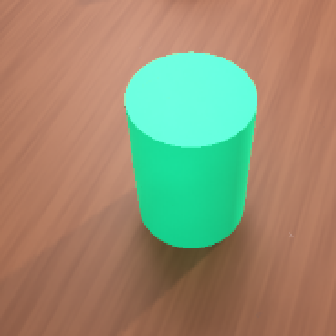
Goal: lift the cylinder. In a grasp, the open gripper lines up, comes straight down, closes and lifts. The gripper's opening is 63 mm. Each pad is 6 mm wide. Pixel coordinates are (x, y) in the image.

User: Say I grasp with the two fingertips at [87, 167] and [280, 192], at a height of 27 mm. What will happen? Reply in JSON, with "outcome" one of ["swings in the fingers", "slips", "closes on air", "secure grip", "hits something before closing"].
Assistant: {"outcome": "secure grip"}
